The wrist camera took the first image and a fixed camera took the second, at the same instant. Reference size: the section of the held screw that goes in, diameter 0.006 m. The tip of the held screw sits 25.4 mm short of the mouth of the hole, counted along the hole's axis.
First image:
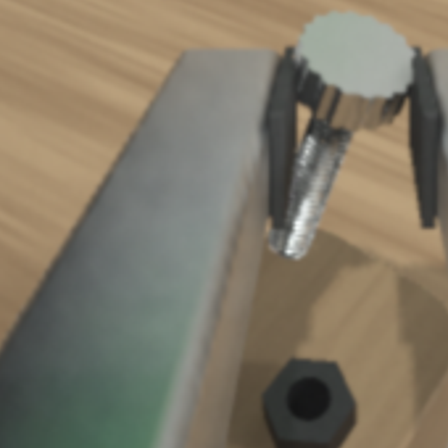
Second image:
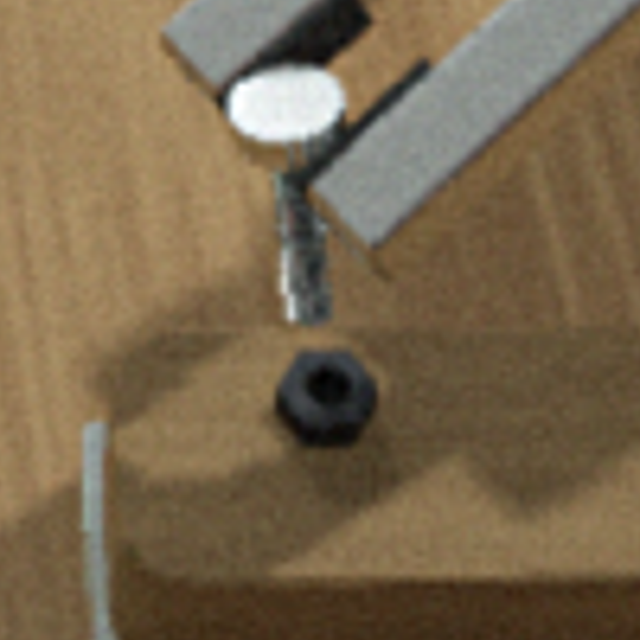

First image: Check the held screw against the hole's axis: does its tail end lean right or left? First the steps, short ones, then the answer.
Bottom at (287, 241)
30 mm back along its center line: (346, 85)
If it were straight, that would be at (278, 75)
The difference has a component of 67.4 px right
At about 8.39 px/mm, that's 67.4 / 8.39 = 8.0 mm
Its tail end leans asin(8.0 / 30) = 15° that way, so its bottom points left
Answer: right

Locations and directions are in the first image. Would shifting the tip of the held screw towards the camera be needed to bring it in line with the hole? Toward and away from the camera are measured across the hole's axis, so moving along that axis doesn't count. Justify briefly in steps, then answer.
The first image: bottom at (287, 241), hole at (308, 398)
The second image: bottom at (312, 313), hole at (327, 386)
Let g be the gap along the axis, d the offset away from the first image's camera, and s the offset to the right in the first image
s ≈ -1.8 mm
In the first image it looks 19.0 mm out along the axis: 0.5 g + 0.87 d + 0.01 s = 19.0
In the second image it looks 8.9 mm out along the axis: 0.57 g - 0.64 d + 0.52 s = 8.9
Solving: g = 25.4 mm, d = 7.3 mm
Answer: yes

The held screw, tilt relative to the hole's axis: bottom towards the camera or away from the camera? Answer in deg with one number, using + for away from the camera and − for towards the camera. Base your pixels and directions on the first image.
2

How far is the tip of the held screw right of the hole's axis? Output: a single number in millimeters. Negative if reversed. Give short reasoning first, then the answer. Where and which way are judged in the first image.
Bottom at (287, 241), hole at (308, 398)
Gap along the axis ≈ 25.4 mm
Pushed straight in, it lands at (294, 352)
Its miss has a component of 12.4 px left
Scale that way ≈ 6.82 px/mm
Offset = 12.4 / 6.82 = 1.8 mm
Answer: -1.8
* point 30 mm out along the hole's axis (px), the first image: (302, 264)
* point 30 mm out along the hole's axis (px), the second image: (344, 253)
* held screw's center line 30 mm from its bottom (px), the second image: (290, 134)
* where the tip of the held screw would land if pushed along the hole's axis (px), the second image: (298, 424)

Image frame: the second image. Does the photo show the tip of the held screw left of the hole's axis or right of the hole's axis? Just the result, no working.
left

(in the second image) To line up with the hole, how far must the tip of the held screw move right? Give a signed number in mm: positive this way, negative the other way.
3.2

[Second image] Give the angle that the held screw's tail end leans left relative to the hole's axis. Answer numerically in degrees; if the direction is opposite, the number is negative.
10

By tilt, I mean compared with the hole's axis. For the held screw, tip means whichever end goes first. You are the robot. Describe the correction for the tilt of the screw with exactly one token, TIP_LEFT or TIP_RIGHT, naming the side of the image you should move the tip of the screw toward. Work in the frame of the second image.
TIP_LEFT
